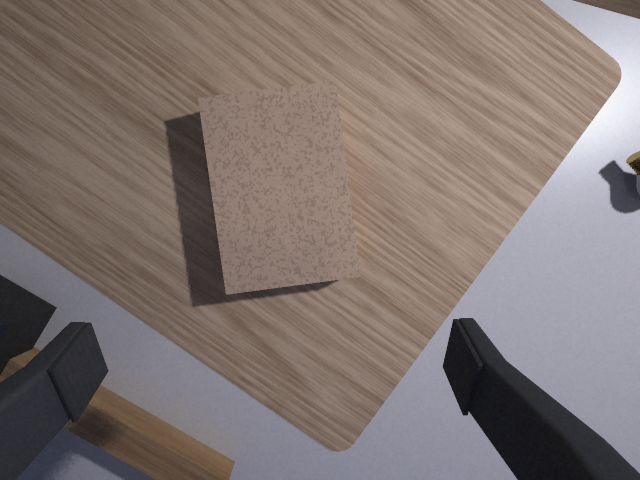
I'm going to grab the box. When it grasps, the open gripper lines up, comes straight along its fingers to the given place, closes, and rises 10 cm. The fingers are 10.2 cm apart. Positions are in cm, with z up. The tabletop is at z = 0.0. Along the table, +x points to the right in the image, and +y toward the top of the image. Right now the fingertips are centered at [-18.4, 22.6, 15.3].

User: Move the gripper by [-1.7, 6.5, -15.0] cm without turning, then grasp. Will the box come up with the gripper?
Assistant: No.

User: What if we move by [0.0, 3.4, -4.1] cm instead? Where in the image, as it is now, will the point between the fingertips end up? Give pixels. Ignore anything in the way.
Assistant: [285, 228]

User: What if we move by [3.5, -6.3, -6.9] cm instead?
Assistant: [361, 424]
